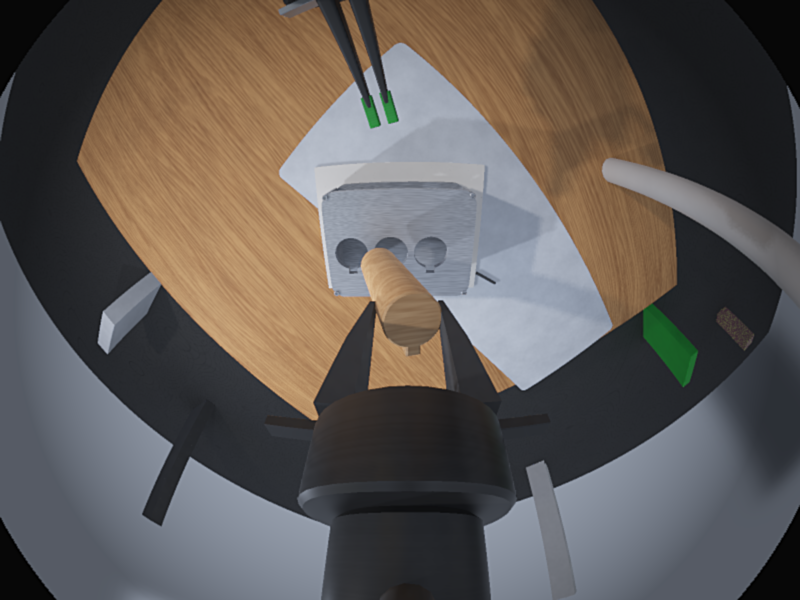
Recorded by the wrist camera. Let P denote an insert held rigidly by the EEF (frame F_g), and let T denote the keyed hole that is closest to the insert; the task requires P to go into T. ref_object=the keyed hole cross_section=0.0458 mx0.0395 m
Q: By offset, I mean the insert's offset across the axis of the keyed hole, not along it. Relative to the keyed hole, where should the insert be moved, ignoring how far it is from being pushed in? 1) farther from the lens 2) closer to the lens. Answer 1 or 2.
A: 2

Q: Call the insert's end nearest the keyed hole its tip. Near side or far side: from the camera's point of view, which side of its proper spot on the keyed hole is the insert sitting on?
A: Far side

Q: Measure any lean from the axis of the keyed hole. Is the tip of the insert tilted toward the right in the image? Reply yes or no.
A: no

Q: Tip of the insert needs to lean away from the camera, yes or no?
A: No

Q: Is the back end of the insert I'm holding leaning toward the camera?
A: Yes.

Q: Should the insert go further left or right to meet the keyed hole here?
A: right
